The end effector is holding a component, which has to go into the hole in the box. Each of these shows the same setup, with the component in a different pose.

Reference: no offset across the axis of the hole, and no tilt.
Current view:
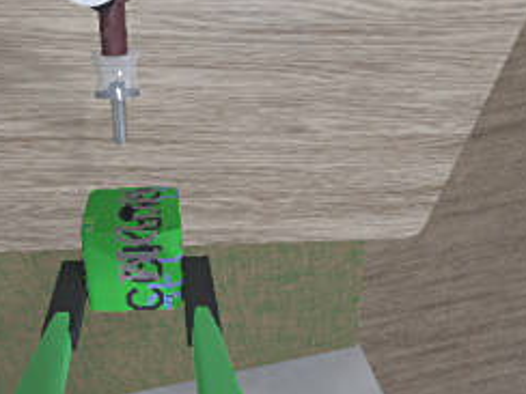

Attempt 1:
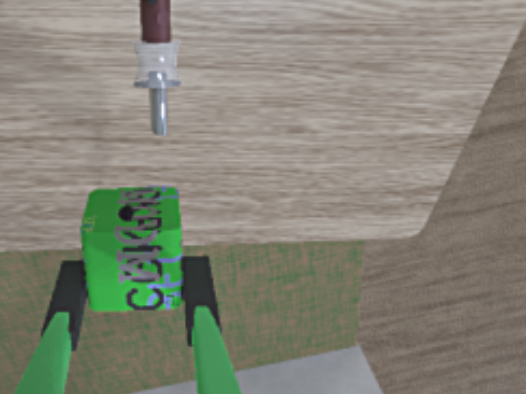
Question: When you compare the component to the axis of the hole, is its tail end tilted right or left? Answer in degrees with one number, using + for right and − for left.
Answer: 0.2
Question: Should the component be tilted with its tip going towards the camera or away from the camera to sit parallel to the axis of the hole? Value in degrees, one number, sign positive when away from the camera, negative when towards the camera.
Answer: 3.1
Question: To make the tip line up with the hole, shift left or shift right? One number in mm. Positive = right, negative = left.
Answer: -12.0
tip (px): (159, 131)
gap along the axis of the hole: 28.4 mm

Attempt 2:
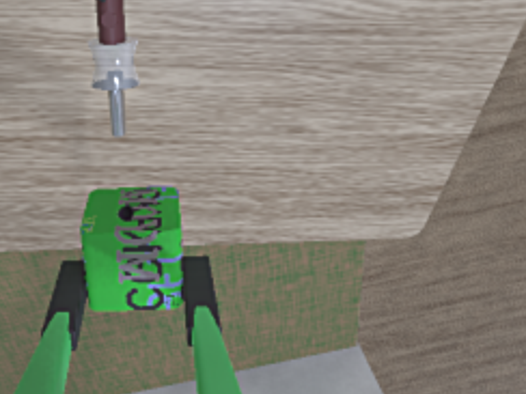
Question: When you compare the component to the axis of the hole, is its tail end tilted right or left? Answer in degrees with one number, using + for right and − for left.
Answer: 0.1
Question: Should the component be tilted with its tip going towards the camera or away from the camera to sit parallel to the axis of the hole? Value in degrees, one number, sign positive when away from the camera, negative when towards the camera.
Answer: 0.1
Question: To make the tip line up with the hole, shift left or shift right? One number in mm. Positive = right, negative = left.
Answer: 0.5
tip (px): (119, 131)
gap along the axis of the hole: 29.3 mm

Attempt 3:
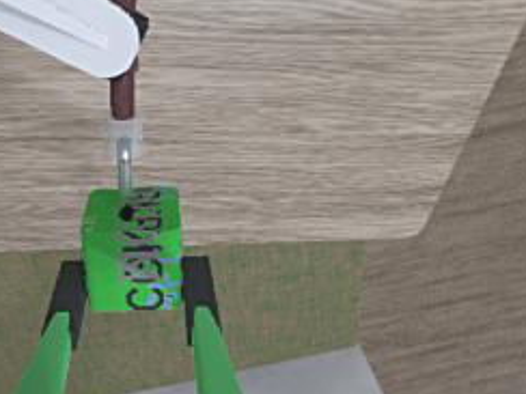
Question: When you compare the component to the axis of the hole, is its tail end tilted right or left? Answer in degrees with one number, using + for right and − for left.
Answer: 2.1
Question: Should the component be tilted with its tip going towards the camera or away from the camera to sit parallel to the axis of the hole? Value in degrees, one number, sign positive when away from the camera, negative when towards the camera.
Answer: 0.9
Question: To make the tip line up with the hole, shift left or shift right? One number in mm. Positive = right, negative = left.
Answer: -0.2
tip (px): (125, 192)
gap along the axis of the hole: 6.1 mm

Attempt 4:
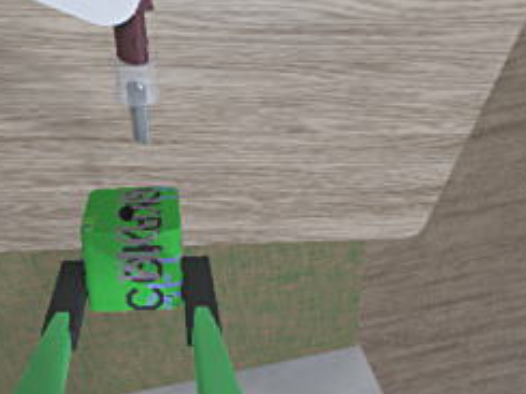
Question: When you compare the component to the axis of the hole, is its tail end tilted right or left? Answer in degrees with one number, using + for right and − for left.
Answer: -3.1
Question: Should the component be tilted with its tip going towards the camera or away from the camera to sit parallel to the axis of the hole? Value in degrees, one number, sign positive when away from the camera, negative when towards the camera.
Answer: -10.3
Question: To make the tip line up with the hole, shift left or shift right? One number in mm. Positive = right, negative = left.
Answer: -6.5
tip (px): (141, 137)
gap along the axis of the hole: 24.4 mm

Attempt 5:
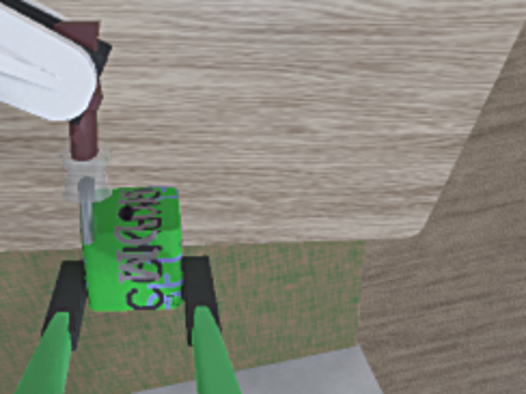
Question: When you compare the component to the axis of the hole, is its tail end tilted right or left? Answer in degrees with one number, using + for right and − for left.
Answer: 2.8
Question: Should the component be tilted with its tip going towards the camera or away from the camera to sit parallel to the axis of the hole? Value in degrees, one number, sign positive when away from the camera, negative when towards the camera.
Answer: 1.3
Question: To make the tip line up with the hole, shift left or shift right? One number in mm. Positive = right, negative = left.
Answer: 12.4
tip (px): (89, 236)
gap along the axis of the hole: 1.4 mm

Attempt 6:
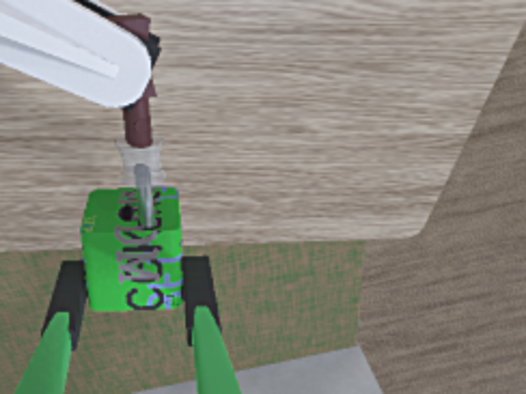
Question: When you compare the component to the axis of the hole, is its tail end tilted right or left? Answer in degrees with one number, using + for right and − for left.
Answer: -2.4
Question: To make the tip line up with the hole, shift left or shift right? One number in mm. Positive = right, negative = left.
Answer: -6.6
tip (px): (146, 220)
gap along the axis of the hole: 1.4 mm

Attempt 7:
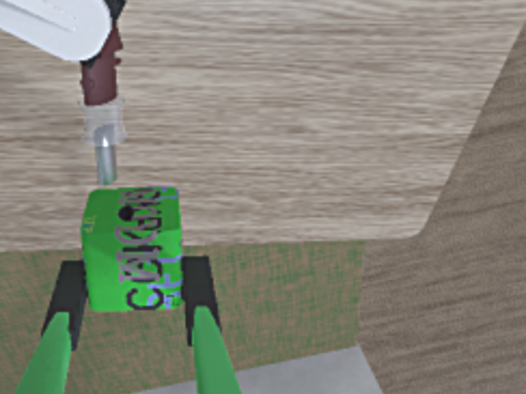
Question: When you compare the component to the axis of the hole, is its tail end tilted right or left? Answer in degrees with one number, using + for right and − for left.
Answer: 0.1
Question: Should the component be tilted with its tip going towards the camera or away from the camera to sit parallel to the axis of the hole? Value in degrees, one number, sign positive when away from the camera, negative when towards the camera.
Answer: -0.6
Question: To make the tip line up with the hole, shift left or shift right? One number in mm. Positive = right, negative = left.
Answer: 5.1
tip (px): (108, 180)
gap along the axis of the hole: 11.6 mm
